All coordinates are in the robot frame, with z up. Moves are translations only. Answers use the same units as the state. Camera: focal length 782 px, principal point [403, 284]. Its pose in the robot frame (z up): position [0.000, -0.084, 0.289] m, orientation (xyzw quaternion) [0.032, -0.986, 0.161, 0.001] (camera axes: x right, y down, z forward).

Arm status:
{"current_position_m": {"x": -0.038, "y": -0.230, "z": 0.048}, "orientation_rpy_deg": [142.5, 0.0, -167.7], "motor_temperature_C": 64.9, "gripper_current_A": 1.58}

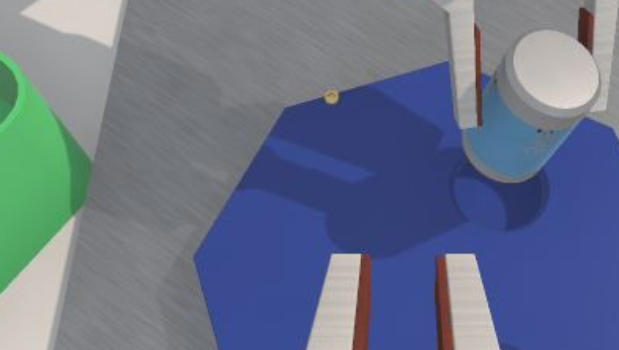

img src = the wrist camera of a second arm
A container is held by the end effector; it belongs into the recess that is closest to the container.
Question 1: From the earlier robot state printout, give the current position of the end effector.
{"x": -0.038, "y": -0.230, "z": 0.048}

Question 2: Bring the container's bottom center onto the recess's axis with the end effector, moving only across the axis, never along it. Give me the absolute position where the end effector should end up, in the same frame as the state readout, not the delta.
{"x": -0.040, "y": -0.222, "z": 0.048}
